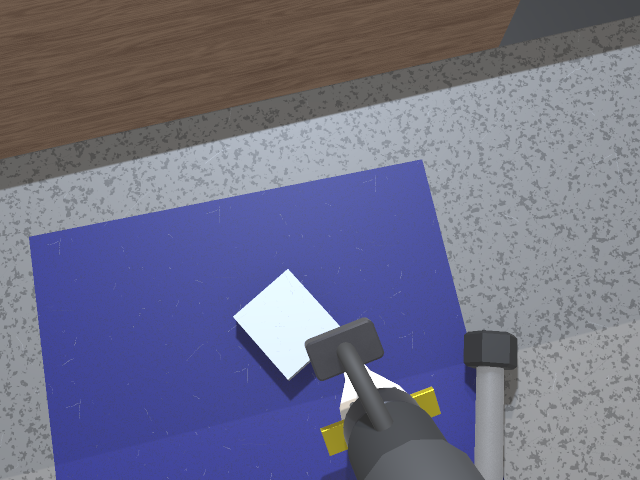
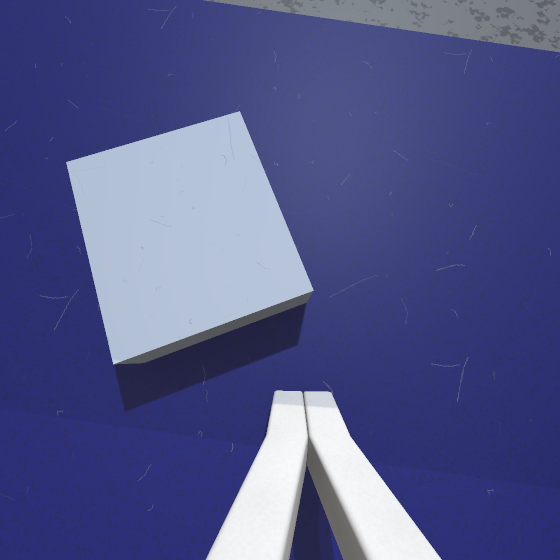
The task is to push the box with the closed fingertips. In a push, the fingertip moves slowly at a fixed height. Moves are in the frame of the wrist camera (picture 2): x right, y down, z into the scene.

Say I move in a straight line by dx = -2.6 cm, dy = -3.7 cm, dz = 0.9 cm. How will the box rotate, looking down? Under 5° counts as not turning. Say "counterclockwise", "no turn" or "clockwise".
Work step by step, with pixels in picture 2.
The push goes from (302, 406) to (232, 297).
In picture 2, it goes mostly up.
The center of mass is at (192, 235). Projected to the push's height, it's at (195, 240).
The push's line passes through the center of mass.
Pushing up, through the center of mass, slides it with almost no turn.
Answer: no turn
